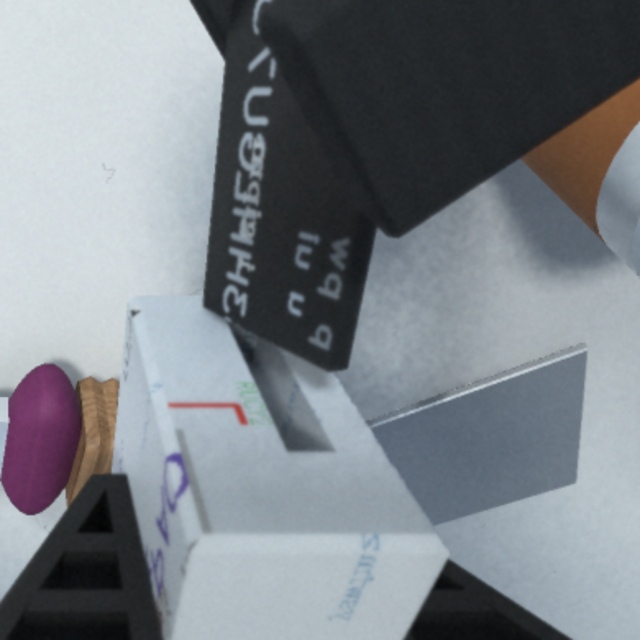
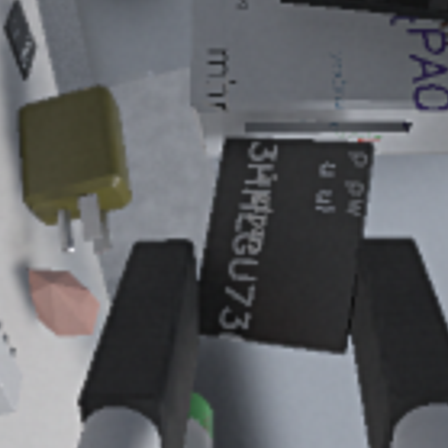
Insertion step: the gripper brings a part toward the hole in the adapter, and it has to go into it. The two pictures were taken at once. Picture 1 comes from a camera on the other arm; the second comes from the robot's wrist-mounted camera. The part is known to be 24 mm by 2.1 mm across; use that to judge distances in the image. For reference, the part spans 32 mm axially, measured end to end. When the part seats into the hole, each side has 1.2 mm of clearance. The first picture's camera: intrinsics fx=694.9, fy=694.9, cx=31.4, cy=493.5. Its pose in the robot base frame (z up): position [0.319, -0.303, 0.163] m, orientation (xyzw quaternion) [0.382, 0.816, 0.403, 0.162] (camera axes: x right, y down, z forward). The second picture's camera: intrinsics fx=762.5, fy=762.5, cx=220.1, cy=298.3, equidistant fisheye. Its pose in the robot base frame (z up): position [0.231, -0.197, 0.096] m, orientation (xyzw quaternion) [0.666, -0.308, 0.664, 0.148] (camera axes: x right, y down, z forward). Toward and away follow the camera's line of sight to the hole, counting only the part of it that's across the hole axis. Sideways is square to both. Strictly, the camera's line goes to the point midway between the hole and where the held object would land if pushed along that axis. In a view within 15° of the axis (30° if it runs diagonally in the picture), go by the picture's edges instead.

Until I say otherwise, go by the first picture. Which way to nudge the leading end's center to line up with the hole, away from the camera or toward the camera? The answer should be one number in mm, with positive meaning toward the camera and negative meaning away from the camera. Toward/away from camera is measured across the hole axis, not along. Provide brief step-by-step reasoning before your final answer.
The first picture: leading end at [265, 335], hole at [272, 376]
The second picture: leading end at [298, 140], hole at [328, 127]
Let g be the gap along the axis, d the offset away from the first picture's camera, and s the offset to the right in the first picture
s ≈ -1.7 mm
In the first picture it looks 4.1 mm out along the axis: 0.88 g + 0.48 d + 0.01 s = 4.1
In the second picture it looks -4.7 mm across the axis (right is positive): -0.9 d + 0.43 s = -4.7
Solving: g = 2.3 mm, d = 4.4 mm
Final answer: +4.4
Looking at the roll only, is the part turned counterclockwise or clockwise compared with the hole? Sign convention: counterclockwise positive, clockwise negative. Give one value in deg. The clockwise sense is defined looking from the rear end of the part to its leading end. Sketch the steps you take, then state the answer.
Across its leading end, its midline runs from [256, 336] to [273, 334]
Matched to the hole, that would run from [255, 335] to [275, 334]
So it's rolled about 16° counterclockwise
Final answer: +16
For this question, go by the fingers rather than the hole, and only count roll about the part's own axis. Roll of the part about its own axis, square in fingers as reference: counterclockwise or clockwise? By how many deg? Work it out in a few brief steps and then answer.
Across its leading end, its midline runs from [256, 336] to [273, 334]
Square in the fingers, that would run from [255, 335] to [275, 334]
So it's rolled about 17° counterclockwise
Final answer: counterclockwise, 17°
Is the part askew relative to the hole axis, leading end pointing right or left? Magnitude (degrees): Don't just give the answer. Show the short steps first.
Leading end at [265, 335]
20 mm back along its center line: [295, 123]
If it were straight, that would be at [314, 129]
The difference has a component of 21.0 px left
At about 11.53 px/mm, that's 21.0 / 11.53 = 1.8 mm
Its rear end leans asin(1.8 / 20) = 5° that way, so its leading end points right
Final answer: right, 5°
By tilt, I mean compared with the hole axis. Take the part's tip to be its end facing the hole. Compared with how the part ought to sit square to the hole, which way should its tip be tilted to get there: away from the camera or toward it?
Away from the camera
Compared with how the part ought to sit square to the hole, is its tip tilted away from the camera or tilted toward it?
Toward it
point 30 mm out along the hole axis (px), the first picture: [360, 32]
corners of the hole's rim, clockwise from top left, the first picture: [224, 318], [262, 318], [336, 451], [287, 451]
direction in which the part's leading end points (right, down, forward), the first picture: [0.03, 0.86, 0.50]
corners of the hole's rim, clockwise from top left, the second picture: [243, 122], [413, 121], [408, 132], [244, 134]
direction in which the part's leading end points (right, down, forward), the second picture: [0.17, -0.97, 0.14]
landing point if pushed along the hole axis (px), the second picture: [297, 127]
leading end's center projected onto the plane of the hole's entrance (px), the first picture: [260, 353]
